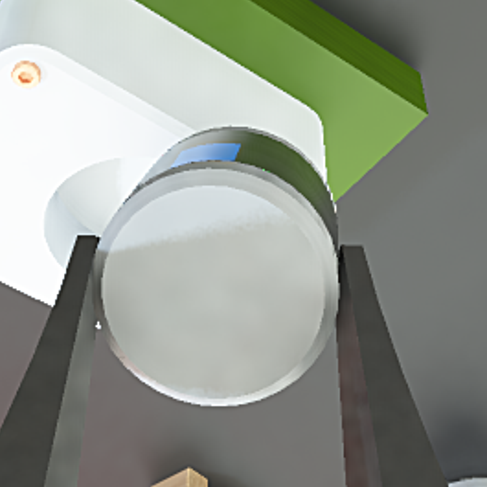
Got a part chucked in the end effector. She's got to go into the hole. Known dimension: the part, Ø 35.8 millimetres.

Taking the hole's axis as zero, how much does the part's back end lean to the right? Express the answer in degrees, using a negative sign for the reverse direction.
-6

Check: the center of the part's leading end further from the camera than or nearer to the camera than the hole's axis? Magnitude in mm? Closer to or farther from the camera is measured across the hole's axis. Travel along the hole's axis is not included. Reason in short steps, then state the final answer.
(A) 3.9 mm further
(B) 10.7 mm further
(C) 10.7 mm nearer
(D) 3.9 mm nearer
Leading end at (235, 224), hole at (142, 233)
Gap along the axis ≈ 7.7 mm
Pushed straight in, it lands at (235, 196)
Its miss has a component of 43.0 px nearer to the camera
Scale that way ≈ 4.01 px/mm
Offset = 43.0 / 4.01 = 10.7 mm
Final answer: C

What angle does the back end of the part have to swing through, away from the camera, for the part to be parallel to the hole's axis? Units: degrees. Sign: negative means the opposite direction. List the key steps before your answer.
If it were straight, the part would be seen about 43° from end-on
It's seen about 15° from end-on
Its back end leans 43 - 15 = 28° nearer to the camera, so its leading end points further from the camera
Final answer: 28

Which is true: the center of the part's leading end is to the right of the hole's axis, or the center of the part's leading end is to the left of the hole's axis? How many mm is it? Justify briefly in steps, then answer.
Leading end at (235, 224), hole at (142, 233)
Gap along the axis ≈ 7.7 mm
Pushed straight in, it lands at (235, 196)
Its miss has a component of 91.0 px to the right
Scale that way ≈ 5.42 px/mm
Offset = 91.0 / 5.42 = 16.8 mm
Final answer: Right, 16.8 mm
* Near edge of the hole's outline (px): (143, 157)
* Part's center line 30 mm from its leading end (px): (218, 275)
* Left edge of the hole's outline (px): (43, 227)
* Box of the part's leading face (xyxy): [146, 136, 325, 310]
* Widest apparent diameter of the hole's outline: 198 px
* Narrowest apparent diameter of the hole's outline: 143 px
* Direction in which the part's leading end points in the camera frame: [0.12, -0.25, 0.96]
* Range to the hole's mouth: 20.7 cm
